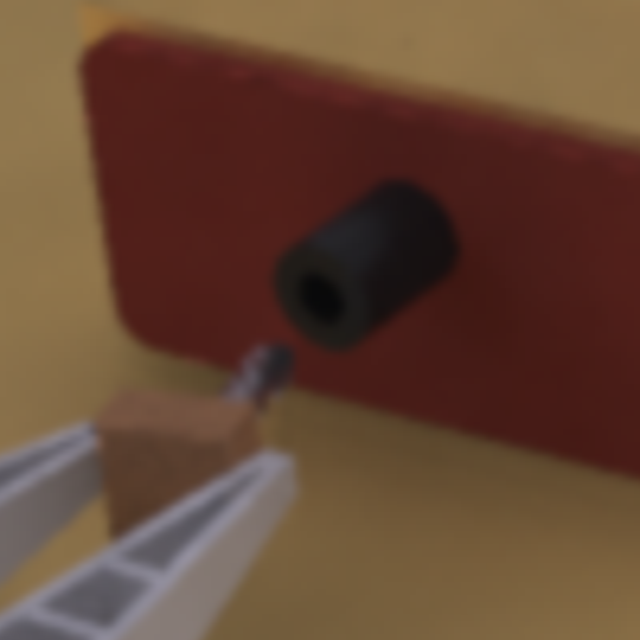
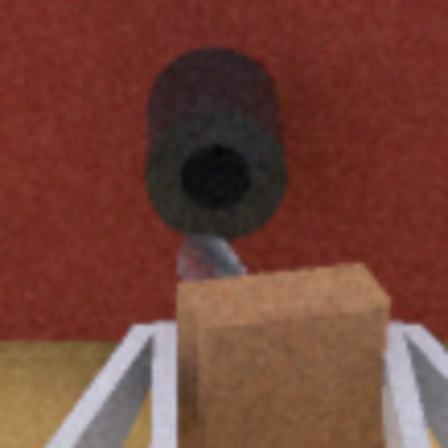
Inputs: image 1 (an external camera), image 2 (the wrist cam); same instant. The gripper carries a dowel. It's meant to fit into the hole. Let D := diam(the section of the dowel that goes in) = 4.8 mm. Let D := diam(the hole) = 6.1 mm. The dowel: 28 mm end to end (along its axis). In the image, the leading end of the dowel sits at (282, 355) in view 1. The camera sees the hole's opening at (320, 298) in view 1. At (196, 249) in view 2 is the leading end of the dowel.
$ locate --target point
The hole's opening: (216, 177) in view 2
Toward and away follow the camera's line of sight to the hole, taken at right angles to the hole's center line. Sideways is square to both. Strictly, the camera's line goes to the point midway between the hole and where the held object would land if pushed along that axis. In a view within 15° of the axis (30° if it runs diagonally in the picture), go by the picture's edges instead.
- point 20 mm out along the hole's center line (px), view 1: (199, 388)
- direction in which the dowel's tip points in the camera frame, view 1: [0.31, -0.45, 0.84]
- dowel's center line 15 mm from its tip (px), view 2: (245, 324)
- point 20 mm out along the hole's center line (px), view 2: (219, 278)
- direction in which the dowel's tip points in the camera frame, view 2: [-0.25, -0.43, 0.87]
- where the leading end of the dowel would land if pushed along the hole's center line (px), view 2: (196, 224)
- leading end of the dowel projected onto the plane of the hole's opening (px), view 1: (313, 332)
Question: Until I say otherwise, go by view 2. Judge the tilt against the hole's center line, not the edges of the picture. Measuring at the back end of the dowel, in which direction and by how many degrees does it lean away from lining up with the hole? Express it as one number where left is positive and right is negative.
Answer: -14°
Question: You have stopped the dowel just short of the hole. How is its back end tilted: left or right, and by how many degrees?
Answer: Right, 14°
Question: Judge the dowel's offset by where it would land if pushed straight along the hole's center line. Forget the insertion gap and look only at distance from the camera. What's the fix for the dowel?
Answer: Move it toward the camera.
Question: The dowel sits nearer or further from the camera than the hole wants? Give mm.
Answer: Further, 4 mm.
